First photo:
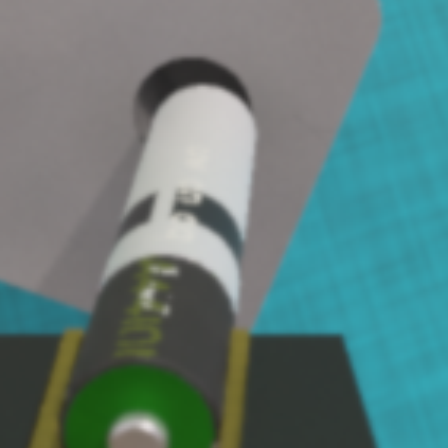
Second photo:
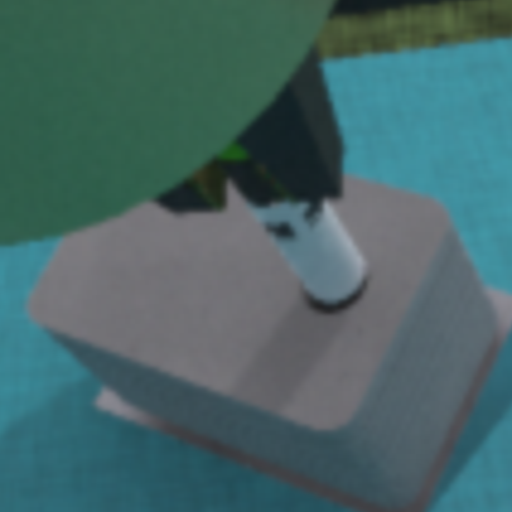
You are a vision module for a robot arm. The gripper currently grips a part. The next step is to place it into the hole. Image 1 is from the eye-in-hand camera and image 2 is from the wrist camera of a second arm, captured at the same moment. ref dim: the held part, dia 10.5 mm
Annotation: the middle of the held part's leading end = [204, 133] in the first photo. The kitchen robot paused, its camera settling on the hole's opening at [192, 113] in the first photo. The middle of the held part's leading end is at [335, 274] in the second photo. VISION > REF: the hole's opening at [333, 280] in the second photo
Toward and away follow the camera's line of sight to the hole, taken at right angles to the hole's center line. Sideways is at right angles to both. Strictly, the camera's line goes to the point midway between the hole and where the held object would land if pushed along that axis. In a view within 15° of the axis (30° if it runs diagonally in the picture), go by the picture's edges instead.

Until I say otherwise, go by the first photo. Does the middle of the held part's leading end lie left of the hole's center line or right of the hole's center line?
right
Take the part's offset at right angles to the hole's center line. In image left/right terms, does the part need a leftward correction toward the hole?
Yes
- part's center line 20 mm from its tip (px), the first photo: [181, 236]
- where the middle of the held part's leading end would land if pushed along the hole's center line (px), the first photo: [207, 119]
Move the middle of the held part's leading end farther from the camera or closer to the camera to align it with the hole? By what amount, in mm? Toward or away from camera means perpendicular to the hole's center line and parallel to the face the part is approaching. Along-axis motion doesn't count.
0.3 mm closer
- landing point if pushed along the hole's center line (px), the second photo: [341, 283]
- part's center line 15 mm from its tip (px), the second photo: [306, 231]
